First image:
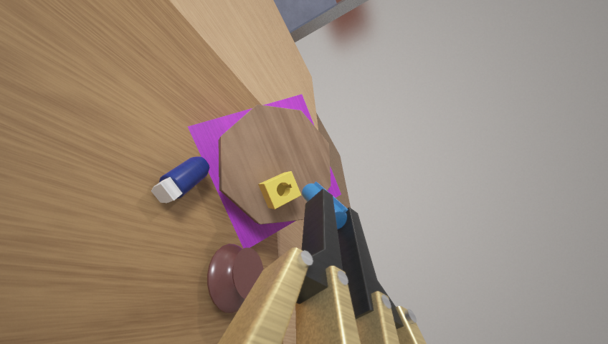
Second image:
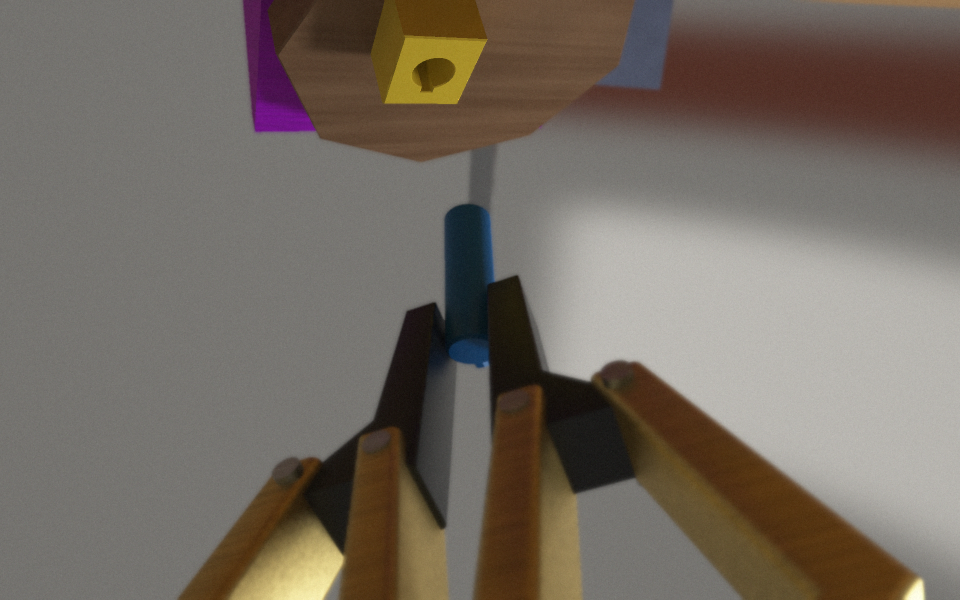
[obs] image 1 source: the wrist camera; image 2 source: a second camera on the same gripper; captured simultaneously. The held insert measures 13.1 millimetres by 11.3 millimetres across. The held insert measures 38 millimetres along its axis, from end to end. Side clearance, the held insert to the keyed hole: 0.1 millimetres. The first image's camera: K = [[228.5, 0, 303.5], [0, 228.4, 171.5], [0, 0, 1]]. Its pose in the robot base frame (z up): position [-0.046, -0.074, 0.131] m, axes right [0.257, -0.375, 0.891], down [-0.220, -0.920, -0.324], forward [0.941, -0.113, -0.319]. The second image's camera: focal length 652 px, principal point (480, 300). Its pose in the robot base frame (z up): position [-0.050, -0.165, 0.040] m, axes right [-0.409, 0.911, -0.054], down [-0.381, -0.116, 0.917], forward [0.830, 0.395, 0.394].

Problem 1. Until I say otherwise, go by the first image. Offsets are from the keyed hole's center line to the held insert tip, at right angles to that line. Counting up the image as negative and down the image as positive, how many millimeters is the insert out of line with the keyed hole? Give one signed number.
+1.4 mm
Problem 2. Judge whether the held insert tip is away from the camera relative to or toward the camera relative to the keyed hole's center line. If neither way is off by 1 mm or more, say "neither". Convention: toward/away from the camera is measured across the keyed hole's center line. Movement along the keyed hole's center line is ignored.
neither
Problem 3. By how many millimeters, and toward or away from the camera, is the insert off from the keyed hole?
0.7 mm away from the camera.
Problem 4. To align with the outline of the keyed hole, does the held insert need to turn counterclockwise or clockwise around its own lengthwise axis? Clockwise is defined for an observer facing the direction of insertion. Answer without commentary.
clockwise
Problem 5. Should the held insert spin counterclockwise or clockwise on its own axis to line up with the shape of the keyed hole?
clockwise
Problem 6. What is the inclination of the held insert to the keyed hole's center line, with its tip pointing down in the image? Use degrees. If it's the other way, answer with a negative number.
-22
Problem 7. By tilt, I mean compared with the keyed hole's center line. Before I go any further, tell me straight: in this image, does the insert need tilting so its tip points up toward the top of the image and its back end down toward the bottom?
No
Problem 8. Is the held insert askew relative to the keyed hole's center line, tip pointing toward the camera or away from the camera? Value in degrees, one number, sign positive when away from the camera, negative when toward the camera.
6
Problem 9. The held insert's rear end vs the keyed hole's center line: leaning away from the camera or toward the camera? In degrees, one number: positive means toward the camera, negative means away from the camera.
6
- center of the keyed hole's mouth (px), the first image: (283, 189)
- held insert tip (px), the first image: (309, 191)
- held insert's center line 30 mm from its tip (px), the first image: (330, 212)
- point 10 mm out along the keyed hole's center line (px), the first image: (288, 189)
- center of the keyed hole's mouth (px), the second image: (433, 73)
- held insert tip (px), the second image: (467, 218)
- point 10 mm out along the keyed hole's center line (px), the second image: (442, 105)
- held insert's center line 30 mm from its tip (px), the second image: (471, 318)
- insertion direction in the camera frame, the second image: [-0.25, -0.92, 0.30]
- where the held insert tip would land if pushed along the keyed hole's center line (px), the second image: (427, 73)
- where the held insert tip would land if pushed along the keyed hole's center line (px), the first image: (284, 191)
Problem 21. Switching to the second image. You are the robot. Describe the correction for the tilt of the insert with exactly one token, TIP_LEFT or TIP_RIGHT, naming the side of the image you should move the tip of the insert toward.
TIP_LEFT
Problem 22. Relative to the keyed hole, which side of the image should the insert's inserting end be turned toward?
Left
